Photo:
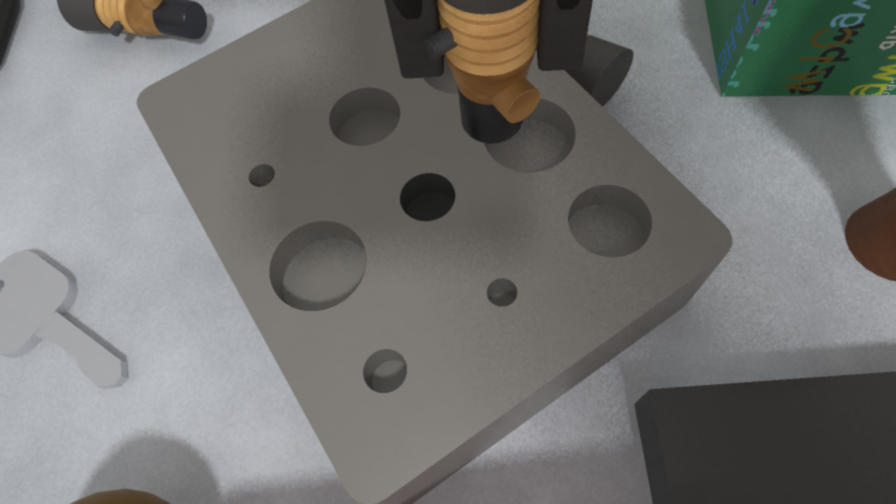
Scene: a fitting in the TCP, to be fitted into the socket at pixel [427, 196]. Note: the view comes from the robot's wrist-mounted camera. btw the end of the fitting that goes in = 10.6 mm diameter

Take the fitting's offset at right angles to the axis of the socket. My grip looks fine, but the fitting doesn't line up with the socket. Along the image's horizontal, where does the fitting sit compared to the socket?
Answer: To the right of it.
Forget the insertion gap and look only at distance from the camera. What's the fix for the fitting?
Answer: Move it toward the camera.
